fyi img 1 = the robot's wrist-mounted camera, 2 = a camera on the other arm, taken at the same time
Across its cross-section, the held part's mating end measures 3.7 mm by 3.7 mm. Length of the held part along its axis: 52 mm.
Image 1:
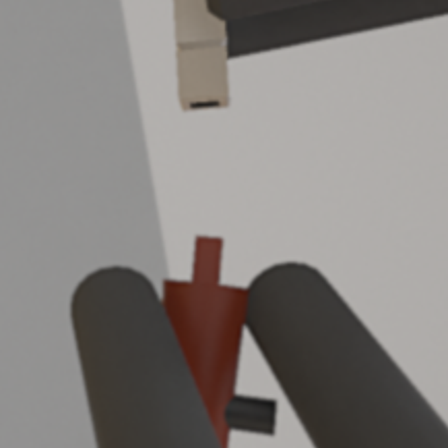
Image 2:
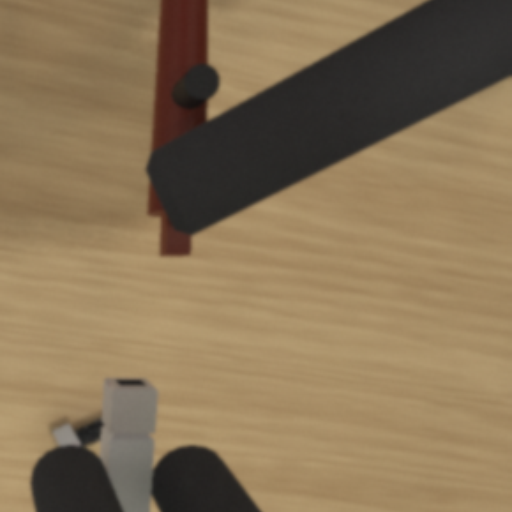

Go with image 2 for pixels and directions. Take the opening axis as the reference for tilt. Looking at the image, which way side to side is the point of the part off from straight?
Right

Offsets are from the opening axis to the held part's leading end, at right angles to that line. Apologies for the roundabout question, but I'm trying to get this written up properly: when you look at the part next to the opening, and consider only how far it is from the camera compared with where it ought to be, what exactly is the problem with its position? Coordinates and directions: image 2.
It's too far from the camera

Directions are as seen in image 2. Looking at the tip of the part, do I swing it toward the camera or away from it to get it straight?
Away

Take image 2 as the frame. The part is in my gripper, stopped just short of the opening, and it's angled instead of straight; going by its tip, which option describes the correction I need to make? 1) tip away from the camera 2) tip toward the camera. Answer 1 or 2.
1

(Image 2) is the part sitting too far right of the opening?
yes
